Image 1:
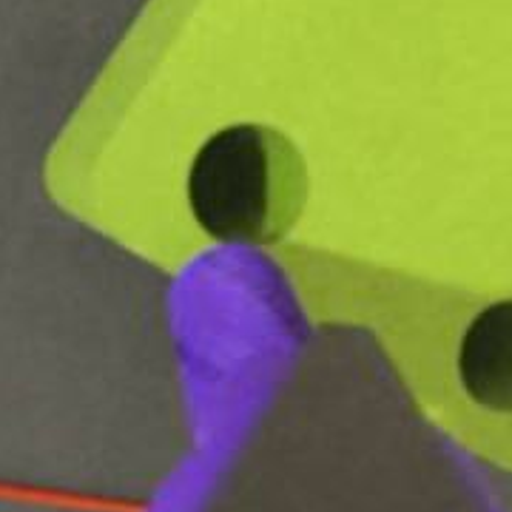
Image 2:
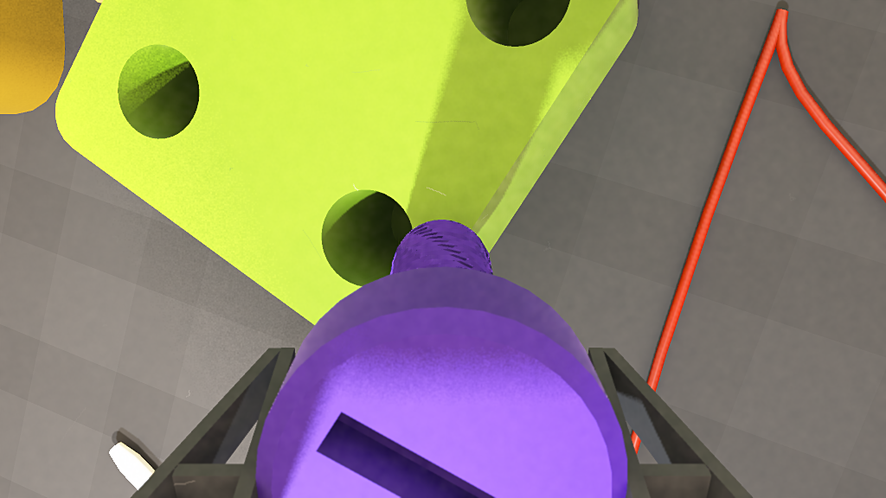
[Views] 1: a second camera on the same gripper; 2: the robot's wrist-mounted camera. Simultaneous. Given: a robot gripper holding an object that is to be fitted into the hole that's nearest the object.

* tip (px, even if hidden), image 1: x=230, y=298
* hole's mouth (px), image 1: x=249, y=185
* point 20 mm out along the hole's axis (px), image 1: x=289, y=192
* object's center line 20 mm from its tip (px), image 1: x=248, y=352
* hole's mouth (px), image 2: x=366, y=238
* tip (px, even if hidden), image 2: x=441, y=264
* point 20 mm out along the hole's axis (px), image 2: x=330, y=248
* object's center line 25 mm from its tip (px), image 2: x=441, y=303
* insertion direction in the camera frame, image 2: [0.25, -0.11, 0.96]
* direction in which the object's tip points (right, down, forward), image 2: [0.00, -0.26, 0.97]
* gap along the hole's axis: 0.004 m
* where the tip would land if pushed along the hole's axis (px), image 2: x=447, y=262
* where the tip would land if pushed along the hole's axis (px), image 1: x=222, y=294
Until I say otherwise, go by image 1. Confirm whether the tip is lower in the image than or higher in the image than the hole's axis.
lower
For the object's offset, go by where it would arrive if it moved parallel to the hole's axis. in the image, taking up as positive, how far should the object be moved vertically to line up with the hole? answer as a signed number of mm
+18 mm
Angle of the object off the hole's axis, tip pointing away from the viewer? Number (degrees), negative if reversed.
+3.1
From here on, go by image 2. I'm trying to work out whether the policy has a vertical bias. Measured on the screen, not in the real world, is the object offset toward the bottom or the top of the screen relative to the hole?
Bottom
